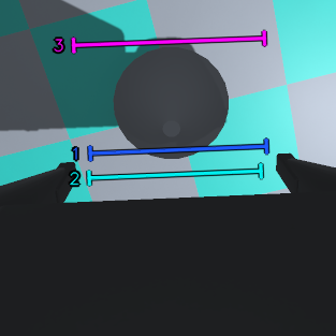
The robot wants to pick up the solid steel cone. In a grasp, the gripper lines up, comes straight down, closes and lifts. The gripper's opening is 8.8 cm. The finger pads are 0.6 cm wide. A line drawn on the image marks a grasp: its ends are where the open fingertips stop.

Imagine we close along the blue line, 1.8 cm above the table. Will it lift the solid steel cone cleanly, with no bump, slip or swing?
No
